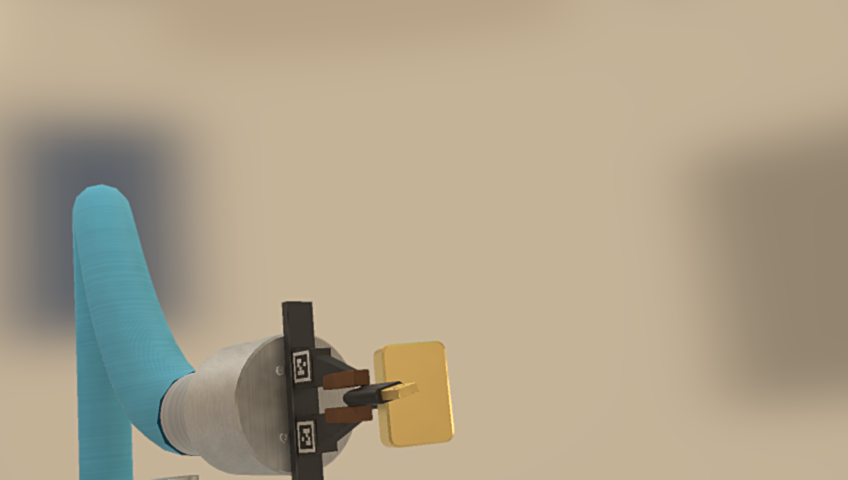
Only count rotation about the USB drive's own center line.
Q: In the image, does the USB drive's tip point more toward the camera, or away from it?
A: Toward
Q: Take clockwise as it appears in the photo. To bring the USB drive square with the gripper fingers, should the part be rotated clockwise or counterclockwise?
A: Clockwise
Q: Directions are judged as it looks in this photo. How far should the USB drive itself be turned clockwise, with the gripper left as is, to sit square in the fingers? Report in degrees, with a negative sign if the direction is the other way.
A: 11
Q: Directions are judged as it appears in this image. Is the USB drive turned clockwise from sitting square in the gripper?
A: No
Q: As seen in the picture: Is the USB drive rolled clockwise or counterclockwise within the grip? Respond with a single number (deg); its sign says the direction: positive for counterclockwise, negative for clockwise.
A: 11
